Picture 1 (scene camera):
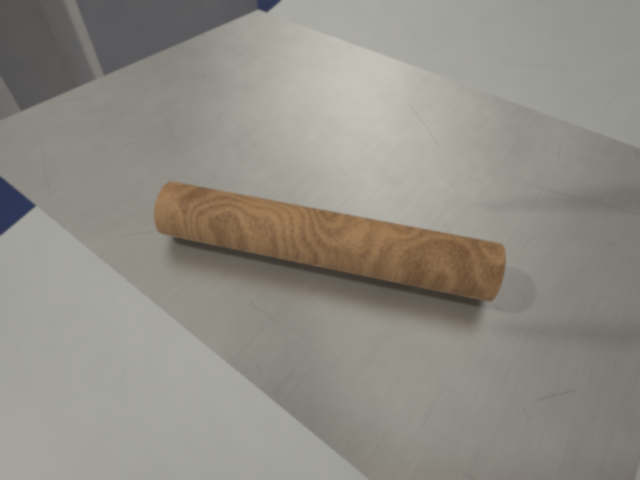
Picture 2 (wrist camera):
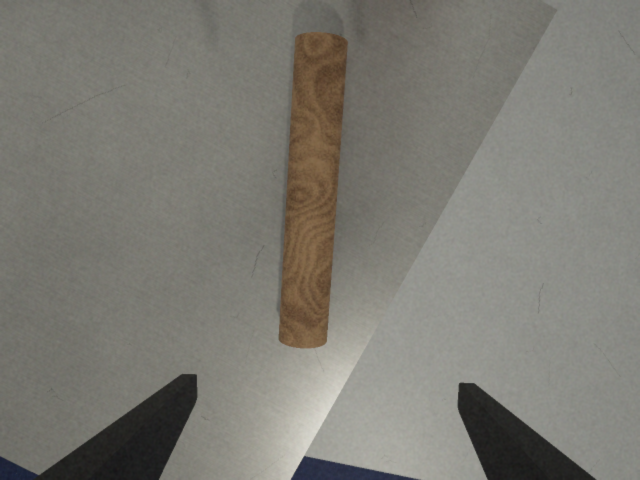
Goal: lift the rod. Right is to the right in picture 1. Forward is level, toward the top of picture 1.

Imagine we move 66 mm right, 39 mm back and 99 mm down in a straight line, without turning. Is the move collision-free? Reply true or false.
true
